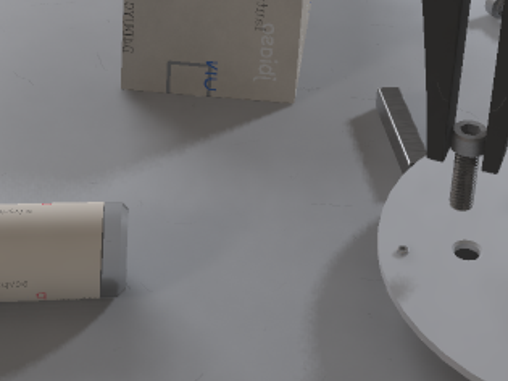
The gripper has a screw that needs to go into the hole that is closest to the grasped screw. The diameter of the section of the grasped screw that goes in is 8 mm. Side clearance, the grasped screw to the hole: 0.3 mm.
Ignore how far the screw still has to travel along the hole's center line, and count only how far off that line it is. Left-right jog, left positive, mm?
-3.9 mm

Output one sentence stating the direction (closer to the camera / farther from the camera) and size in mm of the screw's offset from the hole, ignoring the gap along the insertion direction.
The screw is 2.7 mm farther from the camera.
